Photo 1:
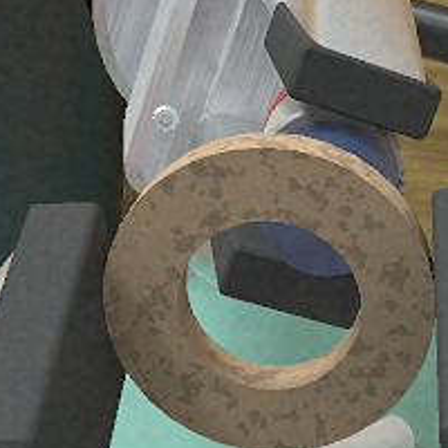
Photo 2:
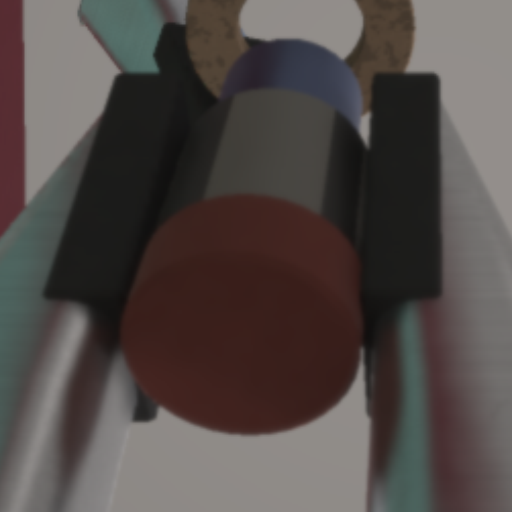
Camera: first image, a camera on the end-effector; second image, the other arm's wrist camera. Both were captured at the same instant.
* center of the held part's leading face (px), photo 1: (275, 286)

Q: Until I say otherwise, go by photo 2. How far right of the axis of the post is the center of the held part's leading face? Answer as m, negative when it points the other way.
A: -0.001

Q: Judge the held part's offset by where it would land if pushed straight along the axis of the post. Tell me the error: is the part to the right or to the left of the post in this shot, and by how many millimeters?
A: To the left, 1 millimeter
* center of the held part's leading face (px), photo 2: (301, 33)

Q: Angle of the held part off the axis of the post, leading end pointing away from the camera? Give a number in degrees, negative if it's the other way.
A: -2
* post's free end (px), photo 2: (292, 101)

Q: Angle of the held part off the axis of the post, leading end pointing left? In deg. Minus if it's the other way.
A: -5

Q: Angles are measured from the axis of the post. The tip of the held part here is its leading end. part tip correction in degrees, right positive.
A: -5
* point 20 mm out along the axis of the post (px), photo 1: (323, 260)
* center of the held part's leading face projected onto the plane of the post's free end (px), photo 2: (279, 133)
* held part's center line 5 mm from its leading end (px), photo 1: (269, 306)
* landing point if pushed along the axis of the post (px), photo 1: (287, 213)
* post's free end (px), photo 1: (326, 211)
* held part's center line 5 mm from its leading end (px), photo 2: (301, 19)

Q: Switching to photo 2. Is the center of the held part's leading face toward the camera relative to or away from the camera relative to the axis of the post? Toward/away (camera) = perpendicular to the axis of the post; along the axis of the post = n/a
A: away

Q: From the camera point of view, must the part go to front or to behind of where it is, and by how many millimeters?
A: To front, 5 mm
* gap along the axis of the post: 0.028 m
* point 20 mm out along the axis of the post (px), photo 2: (307, 29)

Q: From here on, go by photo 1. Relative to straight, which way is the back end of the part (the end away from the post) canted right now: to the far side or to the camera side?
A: Far side
